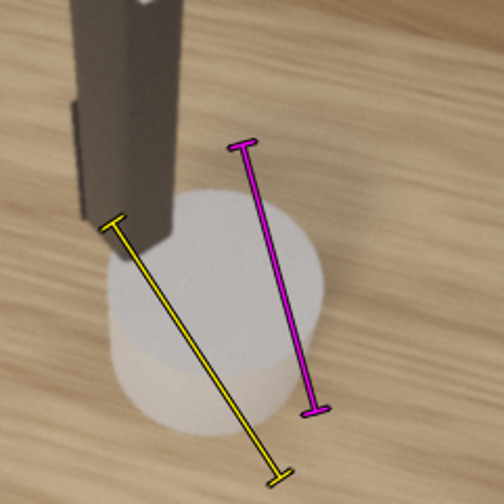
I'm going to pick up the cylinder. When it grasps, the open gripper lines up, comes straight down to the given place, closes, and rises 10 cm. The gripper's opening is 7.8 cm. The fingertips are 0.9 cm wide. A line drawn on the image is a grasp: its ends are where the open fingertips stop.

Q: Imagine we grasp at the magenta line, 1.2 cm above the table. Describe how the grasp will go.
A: It slips out as the fingers close.
